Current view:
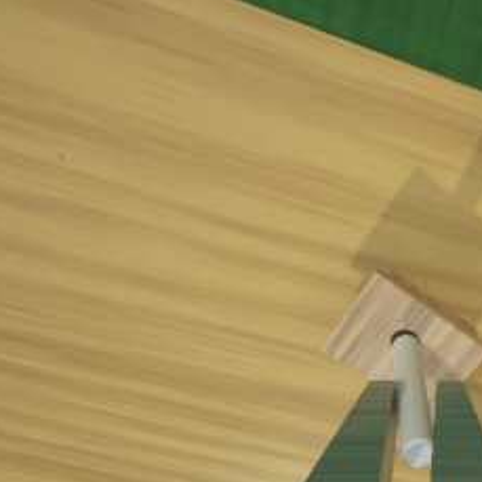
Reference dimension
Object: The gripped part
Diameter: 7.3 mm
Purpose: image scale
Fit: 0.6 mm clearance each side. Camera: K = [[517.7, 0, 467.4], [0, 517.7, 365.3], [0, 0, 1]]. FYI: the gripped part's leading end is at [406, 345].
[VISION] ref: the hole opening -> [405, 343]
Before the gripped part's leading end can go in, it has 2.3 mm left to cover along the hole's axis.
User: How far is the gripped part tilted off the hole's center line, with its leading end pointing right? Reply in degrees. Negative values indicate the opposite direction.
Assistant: -9
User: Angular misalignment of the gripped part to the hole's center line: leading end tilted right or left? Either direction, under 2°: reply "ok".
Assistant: left
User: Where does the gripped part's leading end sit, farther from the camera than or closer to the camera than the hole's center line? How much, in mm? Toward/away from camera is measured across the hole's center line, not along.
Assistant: 1 mm closer
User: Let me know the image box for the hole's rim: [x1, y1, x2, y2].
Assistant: [390, 329, 420, 356]
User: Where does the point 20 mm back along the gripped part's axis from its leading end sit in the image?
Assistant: [410, 384]
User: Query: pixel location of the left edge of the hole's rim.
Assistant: [390, 339]
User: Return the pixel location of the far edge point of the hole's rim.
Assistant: [402, 356]
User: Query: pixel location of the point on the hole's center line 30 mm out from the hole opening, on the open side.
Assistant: [391, 405]
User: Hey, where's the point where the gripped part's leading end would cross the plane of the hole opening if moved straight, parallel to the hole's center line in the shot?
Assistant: [406, 341]
